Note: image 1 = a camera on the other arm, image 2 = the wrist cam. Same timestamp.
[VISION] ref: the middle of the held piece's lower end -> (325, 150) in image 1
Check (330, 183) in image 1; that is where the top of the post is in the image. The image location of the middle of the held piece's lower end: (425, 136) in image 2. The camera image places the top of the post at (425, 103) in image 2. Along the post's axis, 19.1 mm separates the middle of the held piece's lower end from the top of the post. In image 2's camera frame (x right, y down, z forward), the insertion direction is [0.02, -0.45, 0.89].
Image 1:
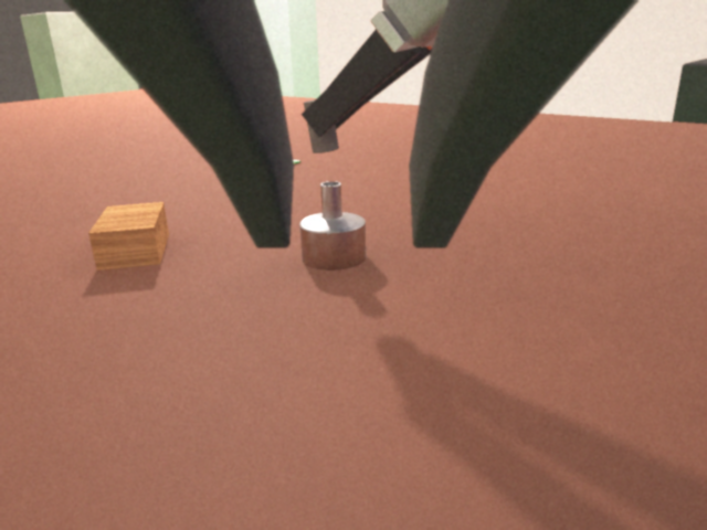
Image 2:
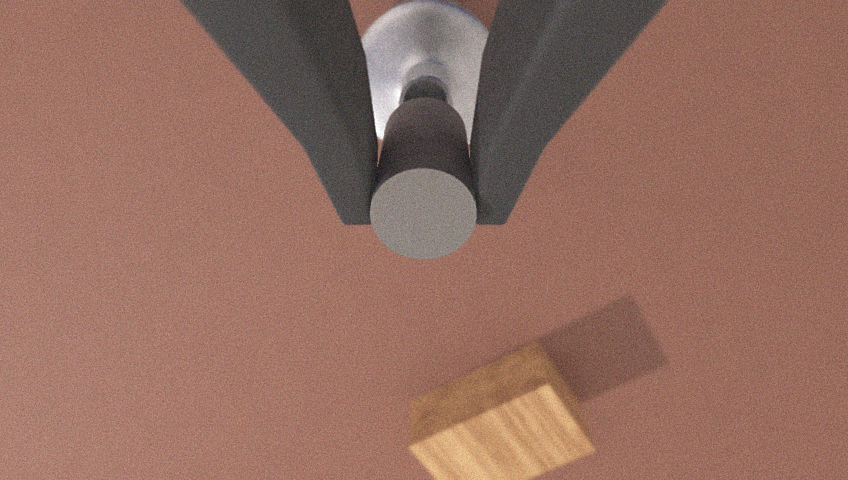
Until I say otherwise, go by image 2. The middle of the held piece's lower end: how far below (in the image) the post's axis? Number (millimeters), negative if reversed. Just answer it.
2
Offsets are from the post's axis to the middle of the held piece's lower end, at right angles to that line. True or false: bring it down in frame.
False
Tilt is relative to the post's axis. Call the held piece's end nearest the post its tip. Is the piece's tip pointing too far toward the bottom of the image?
No
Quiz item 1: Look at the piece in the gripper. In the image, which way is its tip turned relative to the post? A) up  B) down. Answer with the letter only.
A
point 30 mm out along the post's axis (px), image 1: (328, 131)
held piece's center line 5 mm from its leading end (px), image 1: (324, 141)
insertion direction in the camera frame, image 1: [0.03, 0.92, 0.38]
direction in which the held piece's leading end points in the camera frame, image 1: [0.16, 0.93, 0.34]
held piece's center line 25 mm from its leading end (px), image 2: (423, 205)
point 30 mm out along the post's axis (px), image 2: (422, 143)
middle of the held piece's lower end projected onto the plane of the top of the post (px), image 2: (427, 112)
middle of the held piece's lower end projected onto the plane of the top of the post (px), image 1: (327, 183)
